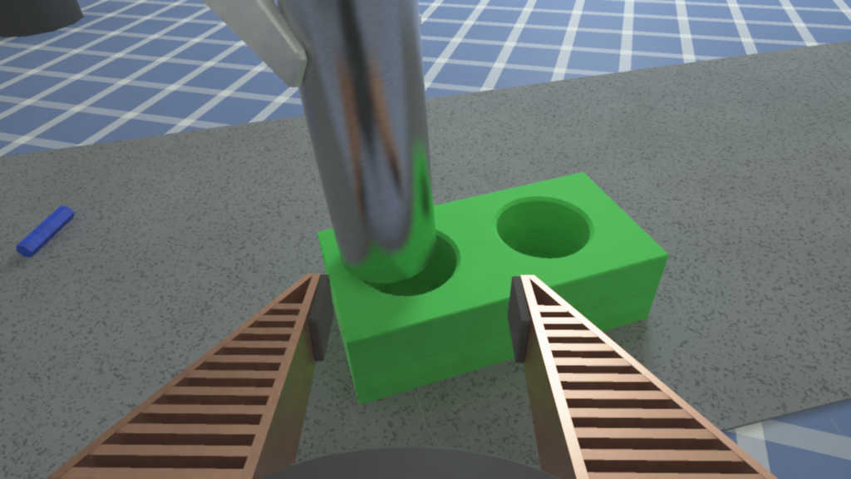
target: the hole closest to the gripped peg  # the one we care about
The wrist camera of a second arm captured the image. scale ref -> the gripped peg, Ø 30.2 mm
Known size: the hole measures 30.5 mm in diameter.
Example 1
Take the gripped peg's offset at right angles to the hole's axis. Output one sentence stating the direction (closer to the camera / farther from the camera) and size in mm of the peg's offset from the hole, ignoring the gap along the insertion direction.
The peg is 2.2 mm farther from the camera.
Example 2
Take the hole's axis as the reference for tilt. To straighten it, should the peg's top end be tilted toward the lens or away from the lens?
Away from the lens, 2 degrees.
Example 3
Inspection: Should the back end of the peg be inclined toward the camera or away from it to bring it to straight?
The back end should be inclined 2° away from the camera.
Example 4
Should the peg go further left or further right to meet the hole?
right
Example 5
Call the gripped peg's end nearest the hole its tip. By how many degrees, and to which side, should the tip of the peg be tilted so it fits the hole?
2° to the left
